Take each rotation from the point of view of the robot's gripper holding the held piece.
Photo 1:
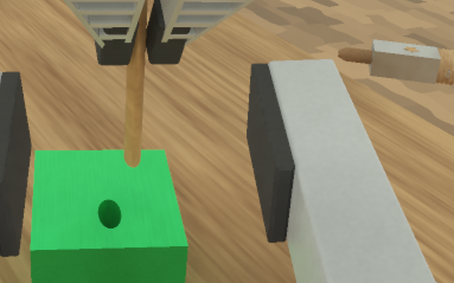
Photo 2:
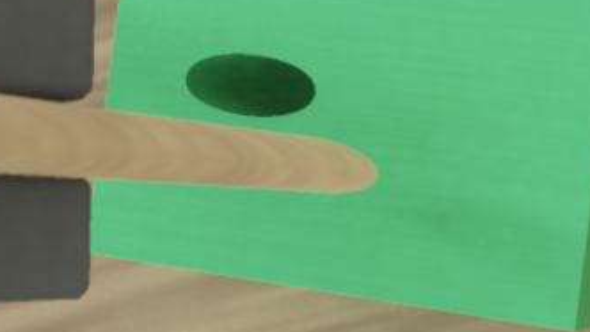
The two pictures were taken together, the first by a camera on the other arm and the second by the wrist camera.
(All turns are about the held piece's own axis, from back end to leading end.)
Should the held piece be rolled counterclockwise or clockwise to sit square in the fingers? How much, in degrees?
Counterclockwise, 9 degrees
